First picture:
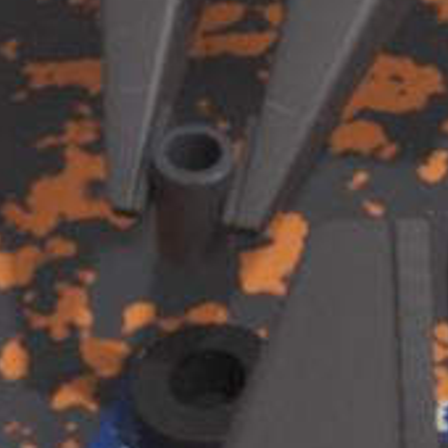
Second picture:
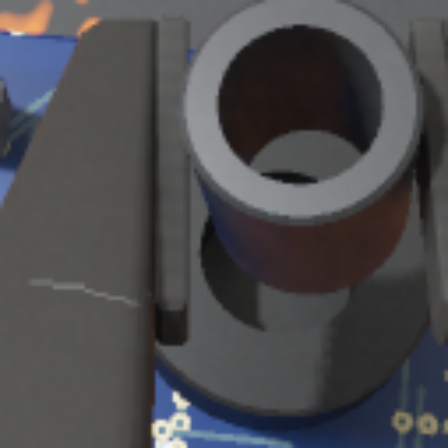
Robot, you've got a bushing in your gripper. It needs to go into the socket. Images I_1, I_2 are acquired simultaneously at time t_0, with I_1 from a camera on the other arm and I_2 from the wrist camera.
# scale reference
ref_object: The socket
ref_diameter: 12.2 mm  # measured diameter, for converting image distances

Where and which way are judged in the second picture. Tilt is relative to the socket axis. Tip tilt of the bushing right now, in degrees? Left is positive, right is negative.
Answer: -5°

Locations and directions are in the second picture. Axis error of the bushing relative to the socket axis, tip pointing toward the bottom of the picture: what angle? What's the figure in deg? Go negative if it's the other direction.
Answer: 0

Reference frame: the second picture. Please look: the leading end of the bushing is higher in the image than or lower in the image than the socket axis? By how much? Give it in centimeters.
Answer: 0.24 cm lower

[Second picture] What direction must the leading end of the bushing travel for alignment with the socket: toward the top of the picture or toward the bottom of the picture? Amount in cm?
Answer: 0.24 cm up

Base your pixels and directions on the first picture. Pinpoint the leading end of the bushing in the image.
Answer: (195, 241)

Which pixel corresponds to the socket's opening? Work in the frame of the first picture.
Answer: (207, 378)

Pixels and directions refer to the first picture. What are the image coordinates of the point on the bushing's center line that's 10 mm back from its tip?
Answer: (194, 192)

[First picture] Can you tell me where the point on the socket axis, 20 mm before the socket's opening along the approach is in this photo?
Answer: (194, 290)

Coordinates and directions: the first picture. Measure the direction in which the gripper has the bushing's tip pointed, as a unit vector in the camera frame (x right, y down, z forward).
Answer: [-0.04, 0.67, 0.74]

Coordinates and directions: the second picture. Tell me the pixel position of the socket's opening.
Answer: (282, 251)

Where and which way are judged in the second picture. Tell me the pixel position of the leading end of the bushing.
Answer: (309, 195)

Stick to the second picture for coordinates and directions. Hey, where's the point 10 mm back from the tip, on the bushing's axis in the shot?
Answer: (304, 149)

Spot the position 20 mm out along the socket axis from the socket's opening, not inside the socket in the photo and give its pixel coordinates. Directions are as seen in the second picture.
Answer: (300, 187)

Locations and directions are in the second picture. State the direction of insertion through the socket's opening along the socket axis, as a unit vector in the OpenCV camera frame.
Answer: [0.00, 0.32, 0.95]

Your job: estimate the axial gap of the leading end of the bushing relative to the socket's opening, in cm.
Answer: 2.80

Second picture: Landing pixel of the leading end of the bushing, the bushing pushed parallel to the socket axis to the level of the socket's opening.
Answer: (281, 283)

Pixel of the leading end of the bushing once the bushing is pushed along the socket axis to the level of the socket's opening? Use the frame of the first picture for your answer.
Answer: (212, 366)

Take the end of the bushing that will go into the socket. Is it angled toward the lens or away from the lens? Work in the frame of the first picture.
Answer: Away from the lens

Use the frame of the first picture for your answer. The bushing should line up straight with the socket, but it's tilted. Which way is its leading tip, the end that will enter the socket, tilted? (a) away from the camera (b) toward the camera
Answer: a
